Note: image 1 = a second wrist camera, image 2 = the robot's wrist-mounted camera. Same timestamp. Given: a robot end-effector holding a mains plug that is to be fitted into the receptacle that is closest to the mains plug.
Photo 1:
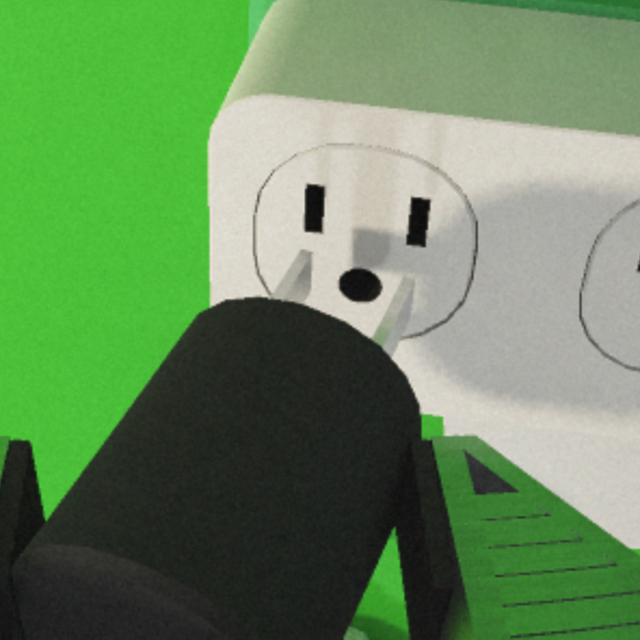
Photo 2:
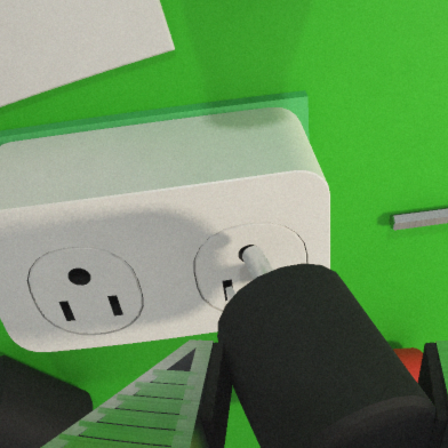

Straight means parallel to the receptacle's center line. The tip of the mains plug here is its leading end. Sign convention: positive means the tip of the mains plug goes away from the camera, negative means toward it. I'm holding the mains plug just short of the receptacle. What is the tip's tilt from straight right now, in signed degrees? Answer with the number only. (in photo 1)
-2.1
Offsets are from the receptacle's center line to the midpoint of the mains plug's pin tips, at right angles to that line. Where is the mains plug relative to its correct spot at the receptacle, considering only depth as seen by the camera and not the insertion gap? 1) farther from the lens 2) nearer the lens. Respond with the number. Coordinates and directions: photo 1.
1
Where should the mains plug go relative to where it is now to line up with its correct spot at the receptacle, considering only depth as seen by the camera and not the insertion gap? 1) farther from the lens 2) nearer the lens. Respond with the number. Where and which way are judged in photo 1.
2
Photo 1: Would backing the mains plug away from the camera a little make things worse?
Yes
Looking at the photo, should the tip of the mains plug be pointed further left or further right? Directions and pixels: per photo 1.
It should be pointed further left.
